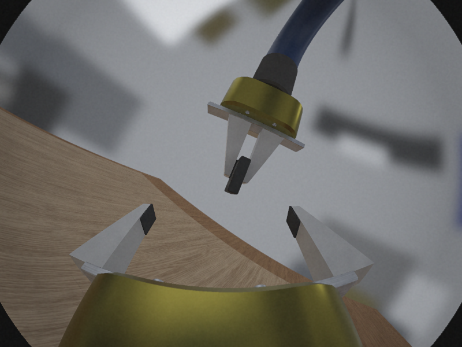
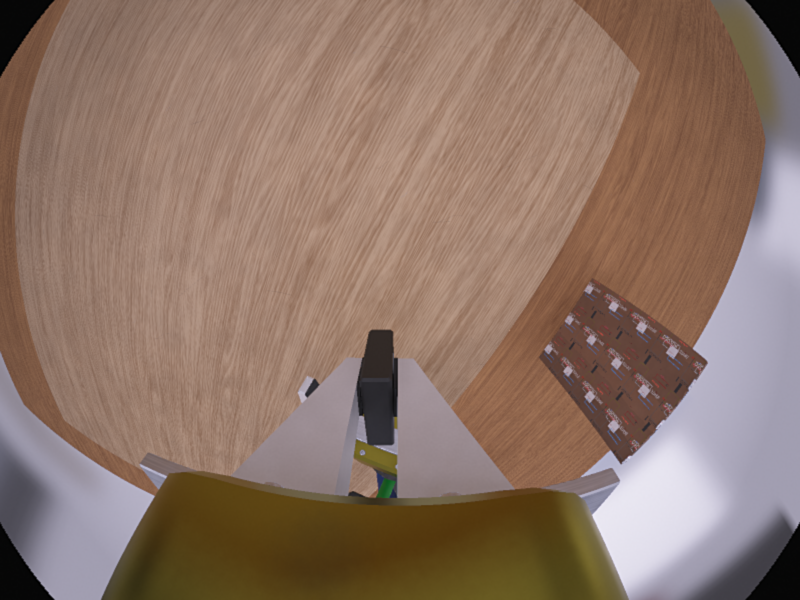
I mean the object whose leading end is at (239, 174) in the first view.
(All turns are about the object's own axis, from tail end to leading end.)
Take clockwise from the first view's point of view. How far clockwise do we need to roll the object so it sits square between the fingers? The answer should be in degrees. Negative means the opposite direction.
0
